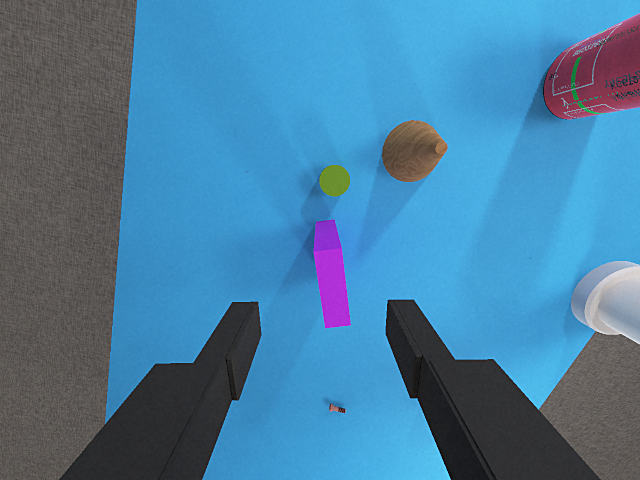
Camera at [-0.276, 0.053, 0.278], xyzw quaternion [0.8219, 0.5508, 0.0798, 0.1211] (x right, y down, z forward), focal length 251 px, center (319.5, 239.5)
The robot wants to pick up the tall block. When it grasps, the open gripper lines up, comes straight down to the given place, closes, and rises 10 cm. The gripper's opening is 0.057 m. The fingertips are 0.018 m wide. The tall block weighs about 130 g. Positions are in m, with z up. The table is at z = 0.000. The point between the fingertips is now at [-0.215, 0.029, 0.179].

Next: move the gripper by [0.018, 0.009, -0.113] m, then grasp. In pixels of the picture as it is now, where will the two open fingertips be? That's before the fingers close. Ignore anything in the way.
[306, 257] and [369, 256]

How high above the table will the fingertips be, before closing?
0.066 m

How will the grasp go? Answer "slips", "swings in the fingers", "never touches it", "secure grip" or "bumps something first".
secure grip

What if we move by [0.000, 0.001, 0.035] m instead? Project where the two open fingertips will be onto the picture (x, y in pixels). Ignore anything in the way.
[238, 382] and [417, 380]

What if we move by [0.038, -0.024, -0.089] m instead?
[278, 301] and [346, 300]
